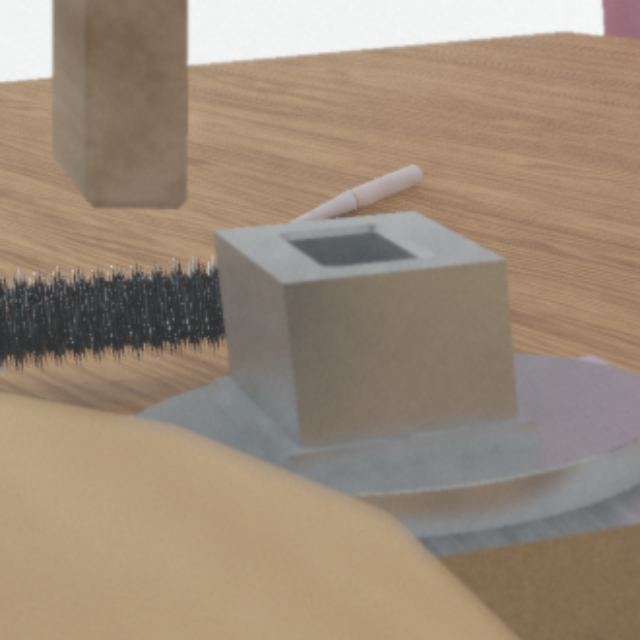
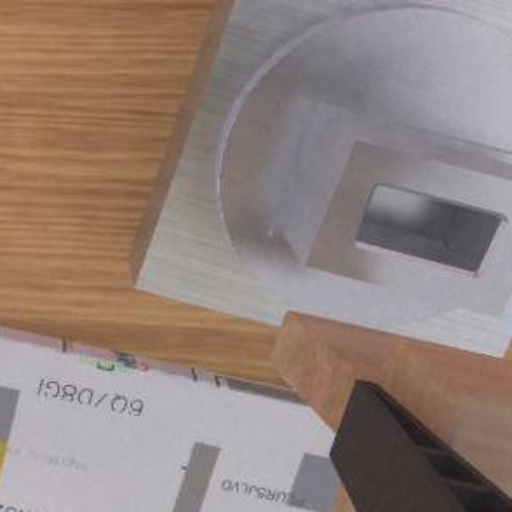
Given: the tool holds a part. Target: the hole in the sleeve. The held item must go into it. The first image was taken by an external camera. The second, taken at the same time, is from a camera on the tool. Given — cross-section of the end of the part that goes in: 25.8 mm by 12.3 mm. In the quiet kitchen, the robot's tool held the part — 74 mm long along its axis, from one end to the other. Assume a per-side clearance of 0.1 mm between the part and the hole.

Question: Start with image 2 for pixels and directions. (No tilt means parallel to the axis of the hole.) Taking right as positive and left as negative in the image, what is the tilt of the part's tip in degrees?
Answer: -7°

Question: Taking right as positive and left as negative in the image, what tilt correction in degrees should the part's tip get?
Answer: 7°

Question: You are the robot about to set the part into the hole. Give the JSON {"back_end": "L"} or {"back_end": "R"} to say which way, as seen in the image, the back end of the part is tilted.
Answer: {"back_end": "R"}

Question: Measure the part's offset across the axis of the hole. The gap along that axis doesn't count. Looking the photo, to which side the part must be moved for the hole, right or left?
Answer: Right

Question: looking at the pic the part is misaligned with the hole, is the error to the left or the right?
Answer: to the left

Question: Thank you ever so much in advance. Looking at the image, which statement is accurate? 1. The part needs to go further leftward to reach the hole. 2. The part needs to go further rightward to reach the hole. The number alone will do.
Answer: 2

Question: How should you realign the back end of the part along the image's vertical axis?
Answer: Tilt it down

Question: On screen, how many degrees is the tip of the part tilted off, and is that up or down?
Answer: 5°, down

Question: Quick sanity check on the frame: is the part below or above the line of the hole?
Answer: Below

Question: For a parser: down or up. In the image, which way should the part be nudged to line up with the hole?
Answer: up
